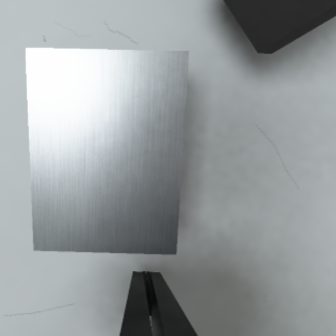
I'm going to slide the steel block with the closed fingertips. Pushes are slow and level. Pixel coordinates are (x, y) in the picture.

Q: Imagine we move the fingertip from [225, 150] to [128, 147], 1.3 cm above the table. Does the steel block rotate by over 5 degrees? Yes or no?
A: No
